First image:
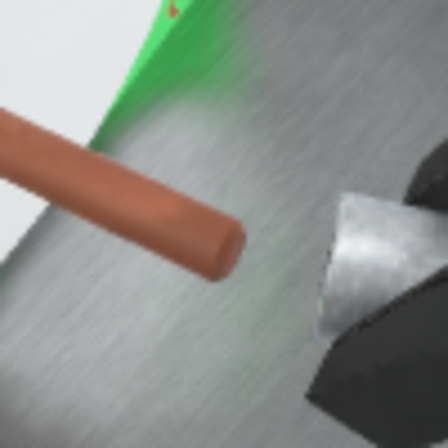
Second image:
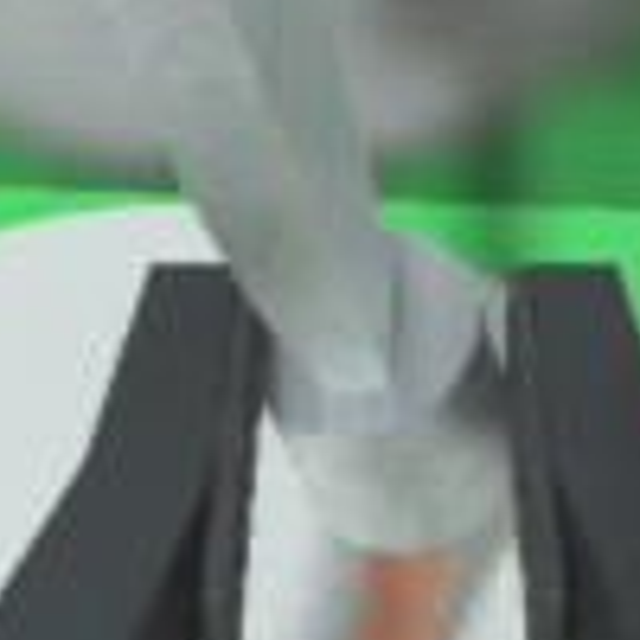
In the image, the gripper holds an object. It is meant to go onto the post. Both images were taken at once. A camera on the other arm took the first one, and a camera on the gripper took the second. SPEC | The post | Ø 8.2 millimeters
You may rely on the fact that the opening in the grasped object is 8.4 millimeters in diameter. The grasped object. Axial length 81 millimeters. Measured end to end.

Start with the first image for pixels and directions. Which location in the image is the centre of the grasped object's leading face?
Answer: (326, 266)

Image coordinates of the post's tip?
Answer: (234, 255)

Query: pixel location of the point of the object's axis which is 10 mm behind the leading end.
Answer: (412, 284)

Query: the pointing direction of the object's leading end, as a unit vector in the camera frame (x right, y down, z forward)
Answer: [-0.98, -0.21, 0.04]

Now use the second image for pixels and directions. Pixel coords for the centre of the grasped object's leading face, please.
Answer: (413, 446)

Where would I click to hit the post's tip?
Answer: (416, 452)

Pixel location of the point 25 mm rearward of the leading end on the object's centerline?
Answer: (326, 249)

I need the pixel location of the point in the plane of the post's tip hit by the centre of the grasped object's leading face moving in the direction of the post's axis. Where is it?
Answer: (404, 515)

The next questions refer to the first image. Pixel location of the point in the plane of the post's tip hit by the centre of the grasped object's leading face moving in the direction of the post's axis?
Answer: (239, 225)

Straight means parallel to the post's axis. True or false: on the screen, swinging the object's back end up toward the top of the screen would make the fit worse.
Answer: True

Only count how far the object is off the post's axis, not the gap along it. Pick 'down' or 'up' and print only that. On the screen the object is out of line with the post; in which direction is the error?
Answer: up

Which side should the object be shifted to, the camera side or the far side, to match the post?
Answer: The far side, 4 mm.

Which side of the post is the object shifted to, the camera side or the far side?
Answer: The camera side, 4 mm.

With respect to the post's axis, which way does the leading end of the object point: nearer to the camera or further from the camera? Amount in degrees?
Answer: 12.7° nearer

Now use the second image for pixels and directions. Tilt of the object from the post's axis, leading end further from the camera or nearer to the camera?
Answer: nearer
